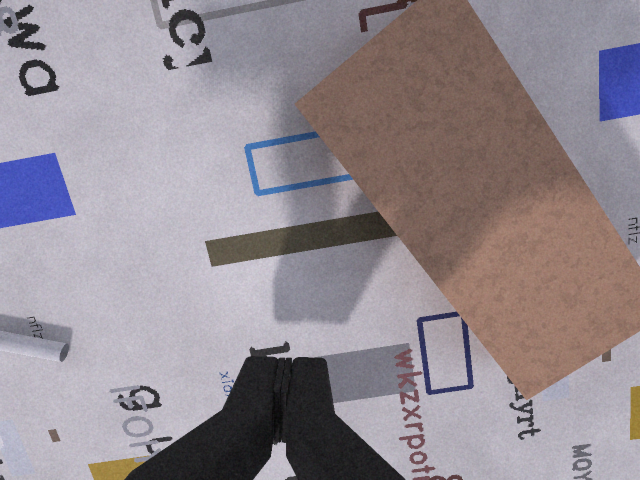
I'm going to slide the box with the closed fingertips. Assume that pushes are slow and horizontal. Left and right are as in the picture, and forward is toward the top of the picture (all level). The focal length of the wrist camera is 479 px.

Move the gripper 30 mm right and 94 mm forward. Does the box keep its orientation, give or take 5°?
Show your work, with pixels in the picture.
The push goes from (285, 381) to (414, 5).
In the picture, it goes mostly up.
The center of mass is at (480, 205). Projected to the push's height, it's at (487, 210).
The push's line passes left of the center of mass.
Pushing up, left of the center of mass, turns it clockwise.
Answer: No.

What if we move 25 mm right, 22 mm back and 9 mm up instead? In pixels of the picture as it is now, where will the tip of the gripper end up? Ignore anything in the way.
(375, 472)
